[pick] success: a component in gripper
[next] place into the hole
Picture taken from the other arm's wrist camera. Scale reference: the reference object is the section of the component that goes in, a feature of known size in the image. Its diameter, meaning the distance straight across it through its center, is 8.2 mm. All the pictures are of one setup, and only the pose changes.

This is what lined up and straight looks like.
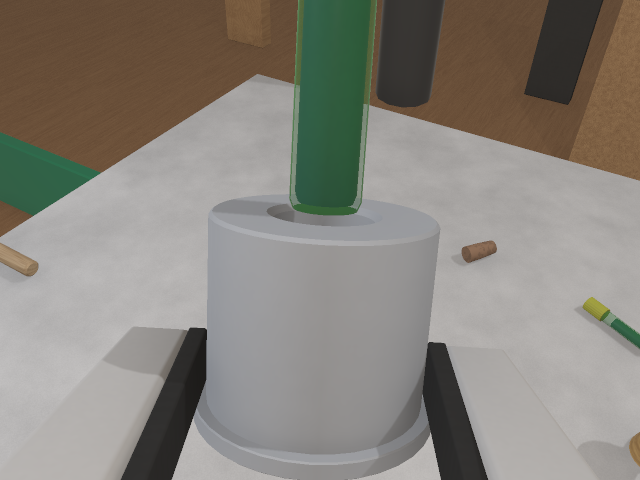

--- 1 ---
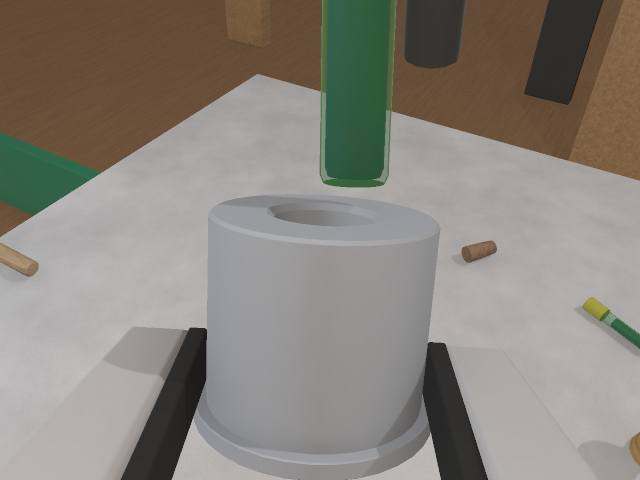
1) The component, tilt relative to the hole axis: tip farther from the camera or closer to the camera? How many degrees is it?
0°
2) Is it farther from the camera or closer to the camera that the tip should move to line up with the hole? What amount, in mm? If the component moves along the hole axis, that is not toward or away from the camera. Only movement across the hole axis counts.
4.3 mm closer
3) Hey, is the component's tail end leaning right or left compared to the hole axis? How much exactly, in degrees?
2° left
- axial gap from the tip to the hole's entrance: 3.1 mm

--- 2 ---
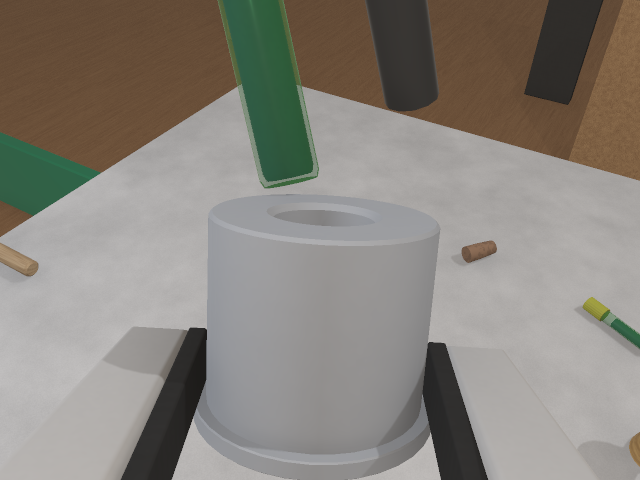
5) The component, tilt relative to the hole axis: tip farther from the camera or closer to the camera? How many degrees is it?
3° closer
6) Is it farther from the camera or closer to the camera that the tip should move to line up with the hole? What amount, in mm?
13.7 mm closer
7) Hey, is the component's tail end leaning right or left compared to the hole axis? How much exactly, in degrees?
15° left
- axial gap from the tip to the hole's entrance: 1.3 mm

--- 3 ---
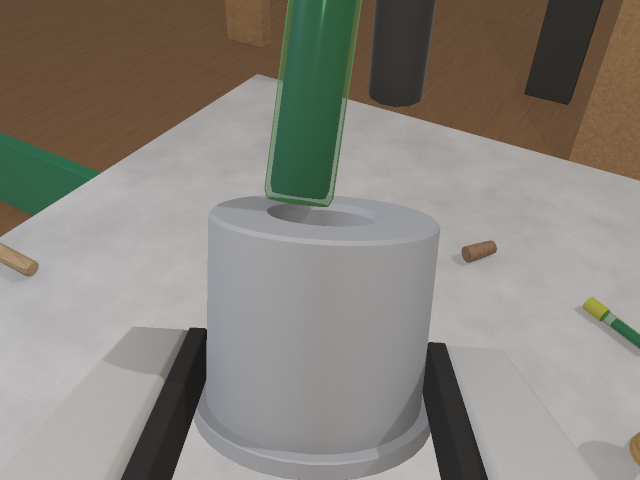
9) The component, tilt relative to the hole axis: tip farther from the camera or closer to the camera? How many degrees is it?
6° closer
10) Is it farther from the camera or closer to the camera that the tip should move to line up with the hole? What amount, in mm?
2.8 mm closer
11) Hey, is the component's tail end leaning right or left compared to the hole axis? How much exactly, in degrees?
5° right
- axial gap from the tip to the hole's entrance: 0.6 mm

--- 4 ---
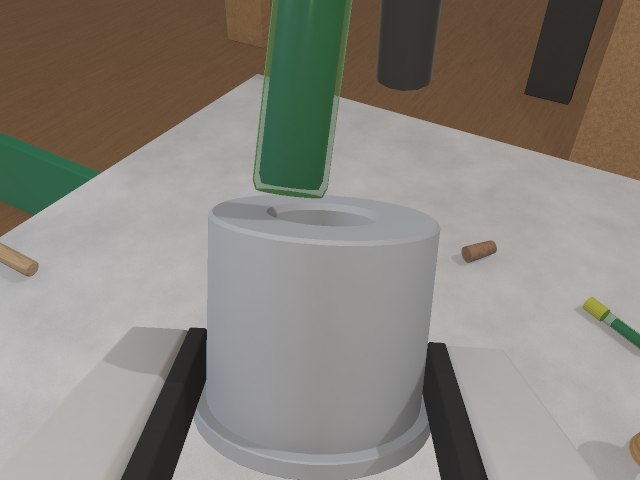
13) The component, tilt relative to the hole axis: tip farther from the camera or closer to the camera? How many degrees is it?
5° closer
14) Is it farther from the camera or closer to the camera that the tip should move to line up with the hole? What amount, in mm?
2.0 mm farther
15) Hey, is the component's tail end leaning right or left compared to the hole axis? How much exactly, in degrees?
4° right
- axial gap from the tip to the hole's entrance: 2.4 mm

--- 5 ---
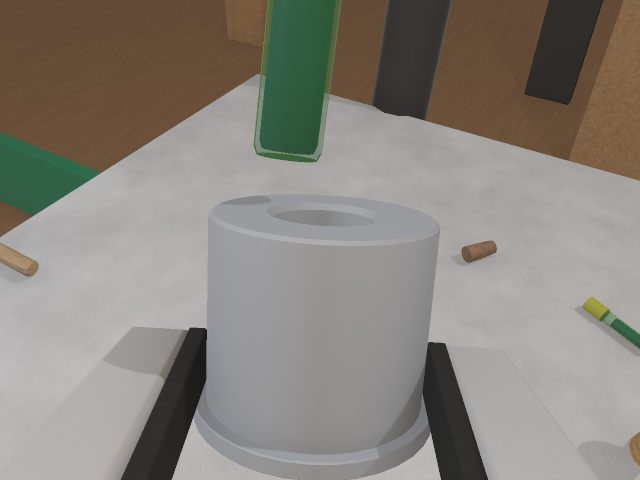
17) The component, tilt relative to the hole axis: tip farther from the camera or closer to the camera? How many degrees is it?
0°
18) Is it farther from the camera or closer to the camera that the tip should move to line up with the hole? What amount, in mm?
5.4 mm closer
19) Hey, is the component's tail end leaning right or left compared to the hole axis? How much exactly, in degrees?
4° right
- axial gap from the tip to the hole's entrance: 5.5 mm

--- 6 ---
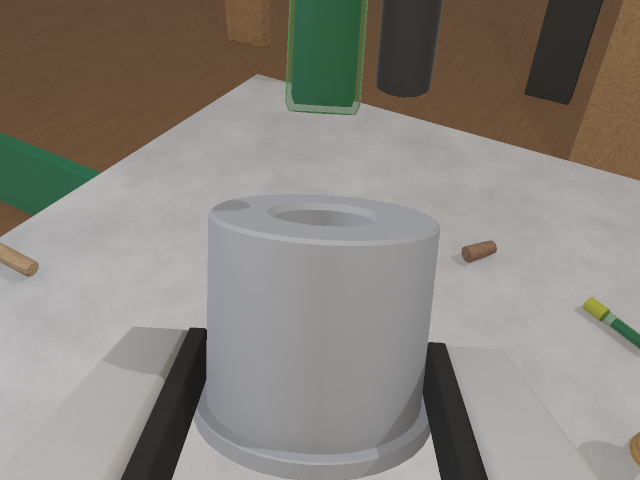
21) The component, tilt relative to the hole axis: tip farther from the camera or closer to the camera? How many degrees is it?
0°
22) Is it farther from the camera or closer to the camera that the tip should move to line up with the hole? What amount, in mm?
0.4 mm closer
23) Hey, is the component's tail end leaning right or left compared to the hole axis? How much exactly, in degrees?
0°
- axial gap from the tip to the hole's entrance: 11.1 mm

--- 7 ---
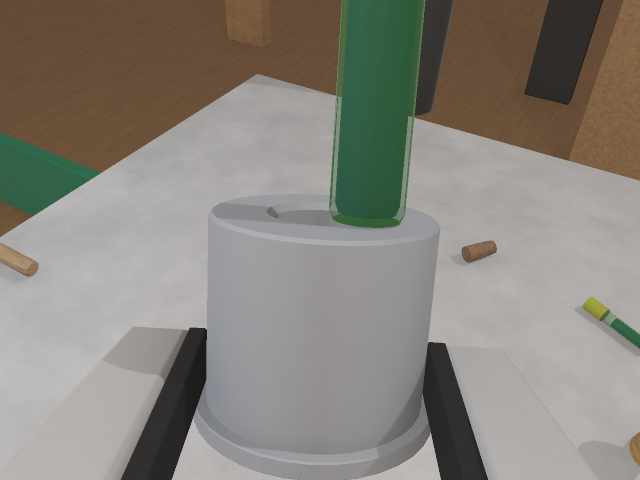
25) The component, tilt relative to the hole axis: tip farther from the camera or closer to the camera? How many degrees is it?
0°
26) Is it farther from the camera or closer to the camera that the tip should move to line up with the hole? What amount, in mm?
2.9 mm farther
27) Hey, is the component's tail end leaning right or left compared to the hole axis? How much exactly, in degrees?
0°
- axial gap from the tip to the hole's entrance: 0.1 mm
